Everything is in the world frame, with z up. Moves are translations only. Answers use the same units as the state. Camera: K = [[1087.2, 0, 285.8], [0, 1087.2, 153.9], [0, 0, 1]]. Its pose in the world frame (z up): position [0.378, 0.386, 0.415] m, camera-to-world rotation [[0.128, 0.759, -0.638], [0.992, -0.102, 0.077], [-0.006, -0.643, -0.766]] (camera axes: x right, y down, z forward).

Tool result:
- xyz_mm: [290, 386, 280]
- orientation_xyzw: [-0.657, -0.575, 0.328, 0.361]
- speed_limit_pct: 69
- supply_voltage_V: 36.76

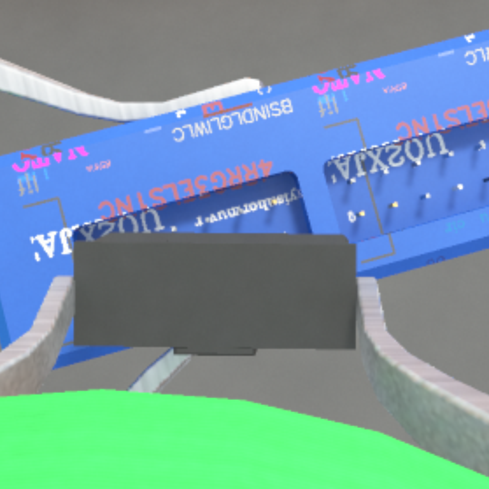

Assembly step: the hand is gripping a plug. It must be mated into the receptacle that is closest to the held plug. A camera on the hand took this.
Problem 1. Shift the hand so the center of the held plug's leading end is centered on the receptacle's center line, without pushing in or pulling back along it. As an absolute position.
[285, 381, 284]
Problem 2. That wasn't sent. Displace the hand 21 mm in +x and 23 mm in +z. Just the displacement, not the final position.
[21, 0, 23]
